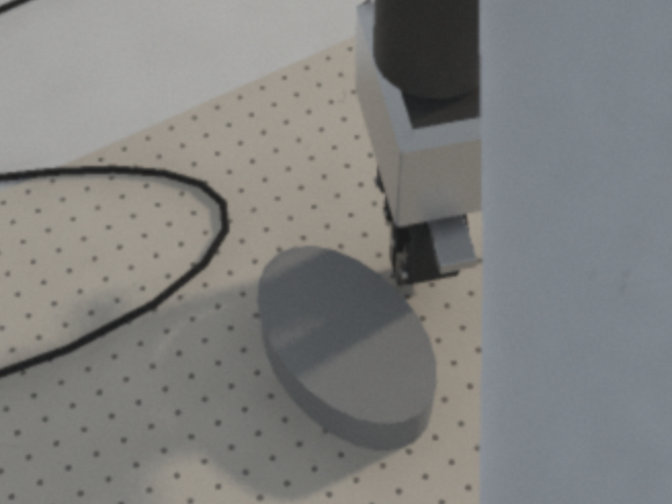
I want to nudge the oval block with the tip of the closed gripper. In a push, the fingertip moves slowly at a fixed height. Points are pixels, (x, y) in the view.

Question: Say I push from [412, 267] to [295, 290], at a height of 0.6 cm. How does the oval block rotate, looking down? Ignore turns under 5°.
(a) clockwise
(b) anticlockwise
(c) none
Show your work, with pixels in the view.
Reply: In the view, it goes mostly left.
The center of mass is at [345, 346]. Projected to the push's height, it's at [345, 354].
The push's line passes above the center of mass.
Pushing left, above the center of mass, turns it counterclockwise.
Answer: b
